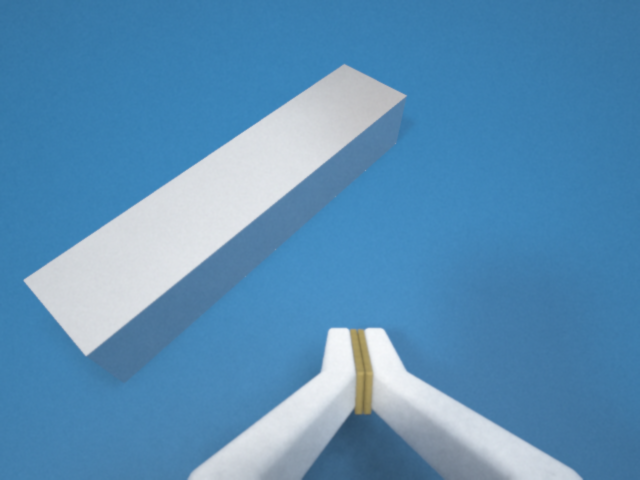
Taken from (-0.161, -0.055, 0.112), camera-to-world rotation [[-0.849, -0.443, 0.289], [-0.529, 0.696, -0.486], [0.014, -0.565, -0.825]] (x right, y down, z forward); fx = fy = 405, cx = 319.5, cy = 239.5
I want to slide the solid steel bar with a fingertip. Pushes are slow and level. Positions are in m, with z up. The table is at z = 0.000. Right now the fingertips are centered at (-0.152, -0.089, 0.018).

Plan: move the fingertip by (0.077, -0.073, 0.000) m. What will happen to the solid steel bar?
It slides, and turns counterclockwise by about 35° (seen from above).

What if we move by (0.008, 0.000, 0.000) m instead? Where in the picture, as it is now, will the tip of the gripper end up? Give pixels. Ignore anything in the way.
(326, 329)

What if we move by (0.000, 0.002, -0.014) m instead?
(347, 372)
